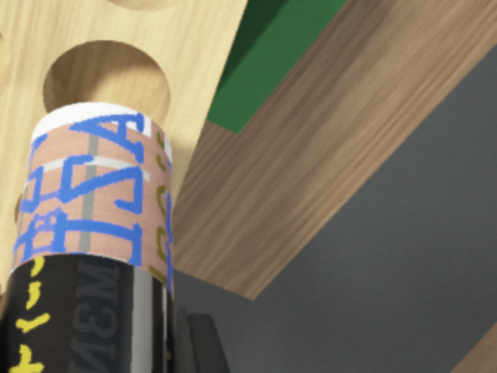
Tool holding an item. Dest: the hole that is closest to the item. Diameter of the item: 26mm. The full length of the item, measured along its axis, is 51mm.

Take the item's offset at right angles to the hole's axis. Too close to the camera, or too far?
Too close.
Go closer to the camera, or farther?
Farther.
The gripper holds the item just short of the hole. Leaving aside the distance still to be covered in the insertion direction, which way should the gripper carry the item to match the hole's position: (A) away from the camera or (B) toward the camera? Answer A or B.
A
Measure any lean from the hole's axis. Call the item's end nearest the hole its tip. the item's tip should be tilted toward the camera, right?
no
